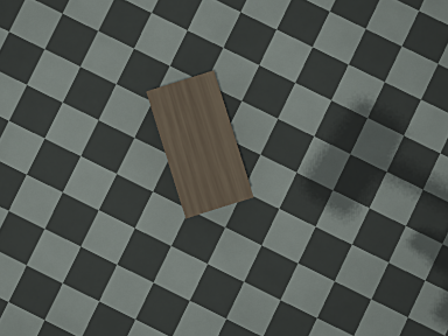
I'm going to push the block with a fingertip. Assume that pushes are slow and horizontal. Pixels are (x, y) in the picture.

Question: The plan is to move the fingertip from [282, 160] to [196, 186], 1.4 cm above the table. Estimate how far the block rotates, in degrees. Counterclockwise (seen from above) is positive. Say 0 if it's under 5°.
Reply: -40

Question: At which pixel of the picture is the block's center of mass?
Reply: [198, 143]
